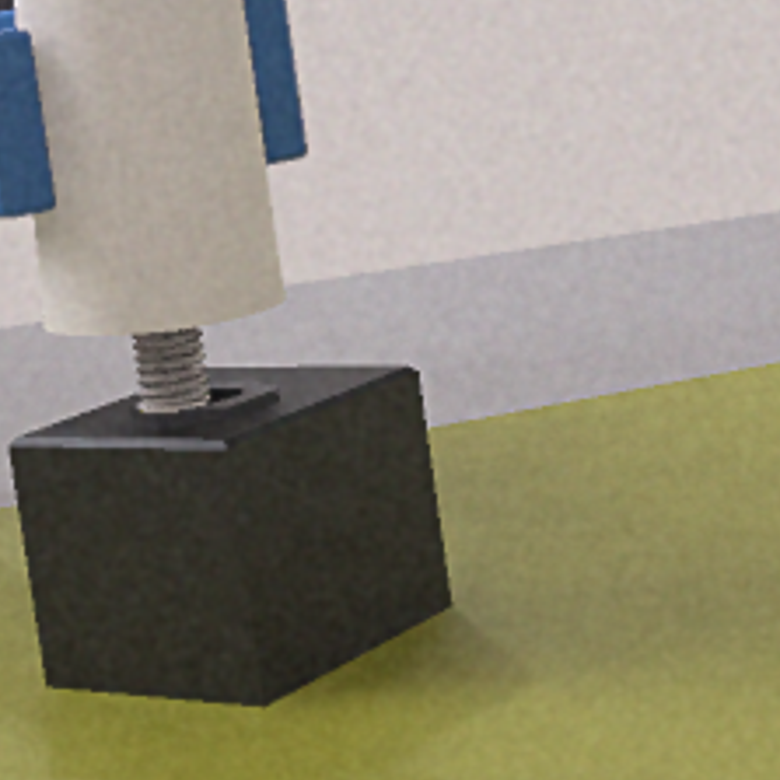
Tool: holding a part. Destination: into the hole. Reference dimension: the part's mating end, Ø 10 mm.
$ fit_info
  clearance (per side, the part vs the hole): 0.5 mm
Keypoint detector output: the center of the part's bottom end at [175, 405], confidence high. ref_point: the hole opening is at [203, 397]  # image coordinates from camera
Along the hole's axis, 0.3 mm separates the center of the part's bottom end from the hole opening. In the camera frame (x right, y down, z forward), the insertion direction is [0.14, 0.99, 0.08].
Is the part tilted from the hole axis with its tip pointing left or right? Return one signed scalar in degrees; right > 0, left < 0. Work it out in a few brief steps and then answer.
Tip at [175, 405]
50 mm back along its center line: [132, 37]
If it were straight, that would be at [119, 38]
The difference has a component of 12.9 px right
At about 7.53 px/mm, that's 12.9 / 7.53 = 1.7 mm
Its rear end leans asin(1.7 / 50) = 2° that way, so its tip points left
=> -2

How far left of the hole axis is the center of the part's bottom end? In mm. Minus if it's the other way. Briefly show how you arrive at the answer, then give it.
Tip at [175, 405], hole at [203, 397]
Gap along the axis ≈ 0.3 mm
Pushed straight in, it lands at [175, 407]
Its miss has a component of 29.4 px left
Scale that way ≈ 7.39 px/mm
Offset = 29.4 / 7.39 = 4.0 mm
=> 4.0
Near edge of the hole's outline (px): [205, 404]
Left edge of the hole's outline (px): [163, 403]
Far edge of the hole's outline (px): [202, 389]
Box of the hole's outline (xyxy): [163, 387, 243, 406]
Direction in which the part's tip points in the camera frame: [0.11, 0.99, 0.09]
